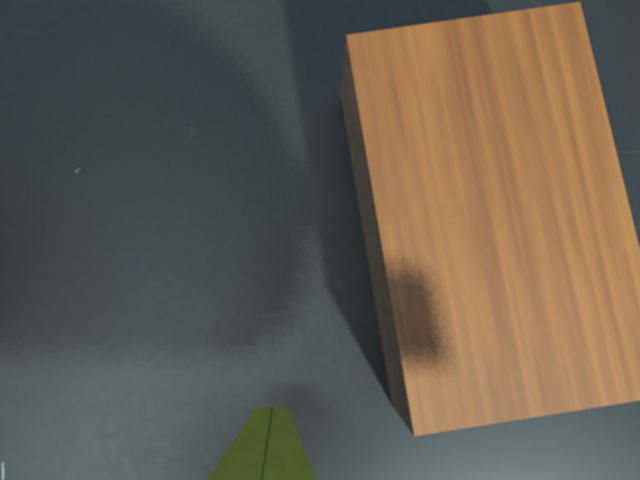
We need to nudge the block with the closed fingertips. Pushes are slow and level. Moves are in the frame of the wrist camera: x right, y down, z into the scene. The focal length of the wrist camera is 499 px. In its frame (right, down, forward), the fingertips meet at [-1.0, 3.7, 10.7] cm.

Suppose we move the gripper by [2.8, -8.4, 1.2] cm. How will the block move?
It slides, and turns clockwise by about 20° (seen from above).
